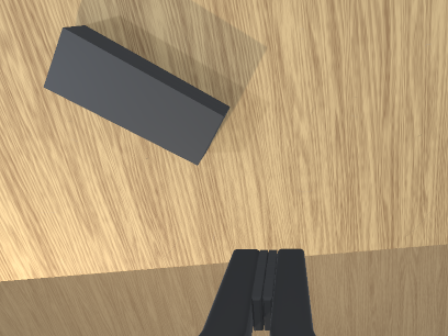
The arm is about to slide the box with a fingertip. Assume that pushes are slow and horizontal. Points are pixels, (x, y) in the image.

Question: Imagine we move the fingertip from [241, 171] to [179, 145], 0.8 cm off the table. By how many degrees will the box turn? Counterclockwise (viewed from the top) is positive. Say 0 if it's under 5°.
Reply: -13

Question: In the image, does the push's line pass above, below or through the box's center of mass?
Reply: Below it

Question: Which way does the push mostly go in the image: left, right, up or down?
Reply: left
